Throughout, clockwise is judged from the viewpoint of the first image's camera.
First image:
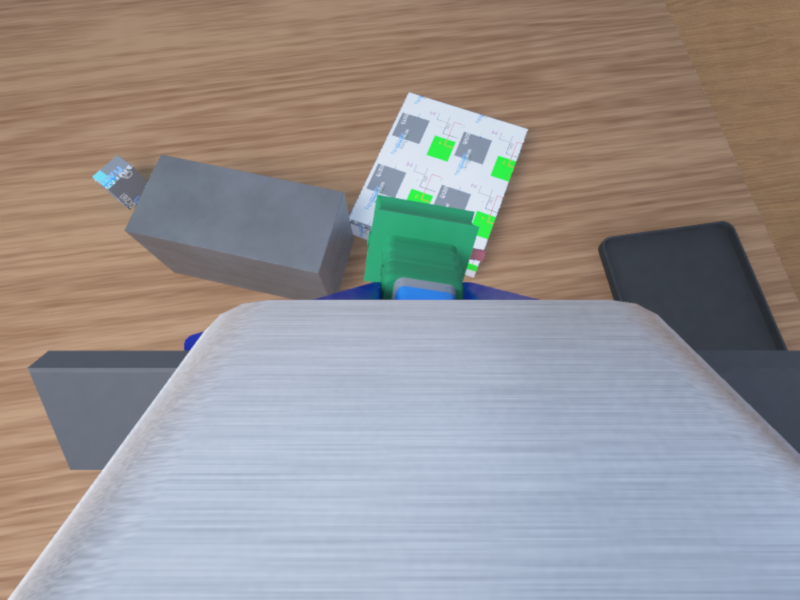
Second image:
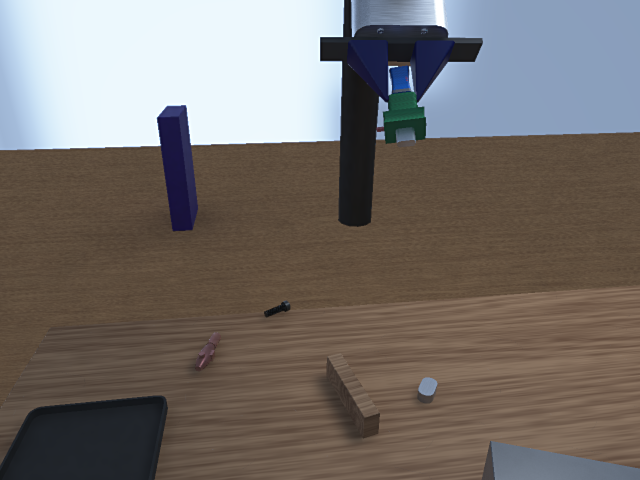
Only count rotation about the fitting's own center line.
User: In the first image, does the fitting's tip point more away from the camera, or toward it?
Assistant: Away
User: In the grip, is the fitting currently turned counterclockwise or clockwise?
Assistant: Clockwise
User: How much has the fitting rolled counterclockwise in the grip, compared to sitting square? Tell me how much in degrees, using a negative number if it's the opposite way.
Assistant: -10
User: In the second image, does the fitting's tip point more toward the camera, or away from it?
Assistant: Toward
